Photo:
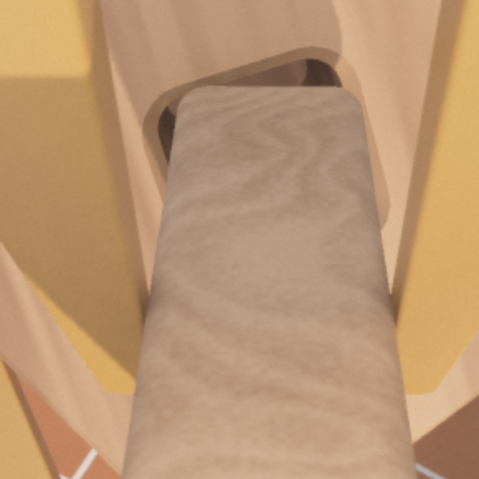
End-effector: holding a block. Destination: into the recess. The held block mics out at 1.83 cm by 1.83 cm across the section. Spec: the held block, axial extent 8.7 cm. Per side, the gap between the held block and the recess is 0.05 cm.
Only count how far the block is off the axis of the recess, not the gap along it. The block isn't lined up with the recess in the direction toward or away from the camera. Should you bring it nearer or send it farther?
Farther
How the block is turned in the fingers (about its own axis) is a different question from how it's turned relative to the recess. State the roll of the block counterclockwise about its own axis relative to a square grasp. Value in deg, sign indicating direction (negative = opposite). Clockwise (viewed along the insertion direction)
0
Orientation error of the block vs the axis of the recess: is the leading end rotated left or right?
Right
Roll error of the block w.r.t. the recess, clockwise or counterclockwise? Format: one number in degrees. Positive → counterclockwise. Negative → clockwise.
-16
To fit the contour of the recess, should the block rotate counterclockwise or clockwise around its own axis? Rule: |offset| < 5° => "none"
Counterclockwise
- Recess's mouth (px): [268, 170]
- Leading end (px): [270, 174]
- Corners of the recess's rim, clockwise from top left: [149, 111], [334, 53], [381, 226], [205, 281]
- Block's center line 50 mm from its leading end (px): [269, 427]
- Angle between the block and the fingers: 49°
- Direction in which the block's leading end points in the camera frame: [0.00, -0.48, 0.88]
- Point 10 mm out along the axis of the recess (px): [280, 204]
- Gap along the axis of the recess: 4 mm
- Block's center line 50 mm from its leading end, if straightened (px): [349, 403]
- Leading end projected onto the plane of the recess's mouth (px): [265, 161]
